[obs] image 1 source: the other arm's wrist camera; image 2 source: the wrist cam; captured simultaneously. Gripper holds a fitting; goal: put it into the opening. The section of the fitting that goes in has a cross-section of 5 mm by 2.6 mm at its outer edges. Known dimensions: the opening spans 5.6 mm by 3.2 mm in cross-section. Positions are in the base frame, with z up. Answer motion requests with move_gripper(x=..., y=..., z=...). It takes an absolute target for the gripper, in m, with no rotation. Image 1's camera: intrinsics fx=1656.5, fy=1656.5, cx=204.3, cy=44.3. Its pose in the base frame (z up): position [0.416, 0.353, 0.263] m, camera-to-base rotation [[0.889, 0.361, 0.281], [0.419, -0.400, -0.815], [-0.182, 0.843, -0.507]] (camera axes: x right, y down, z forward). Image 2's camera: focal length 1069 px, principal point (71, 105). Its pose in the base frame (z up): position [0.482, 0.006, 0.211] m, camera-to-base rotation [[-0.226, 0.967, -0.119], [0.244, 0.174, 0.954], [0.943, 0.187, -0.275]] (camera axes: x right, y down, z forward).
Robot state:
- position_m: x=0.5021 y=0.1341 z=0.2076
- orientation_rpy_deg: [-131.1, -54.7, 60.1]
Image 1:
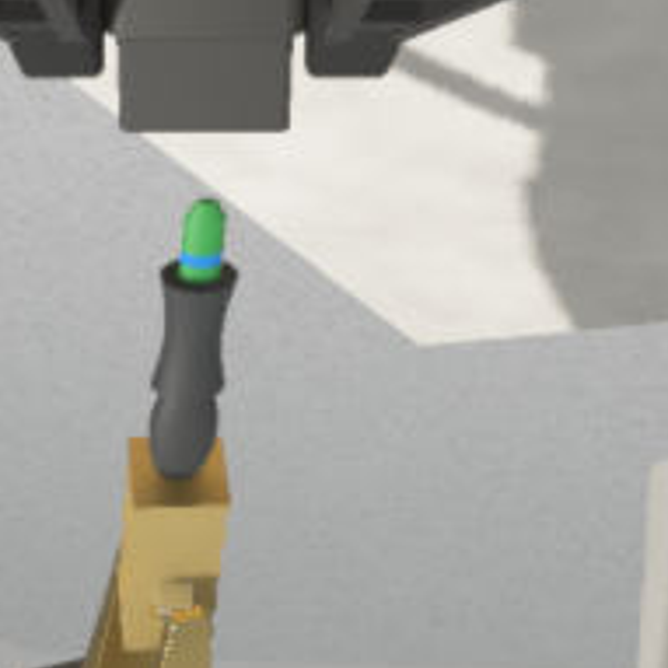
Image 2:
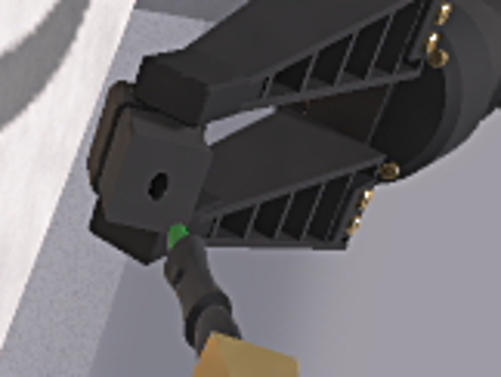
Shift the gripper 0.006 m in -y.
move_gripper(x=0.5021, y=0.1281, z=0.2076)
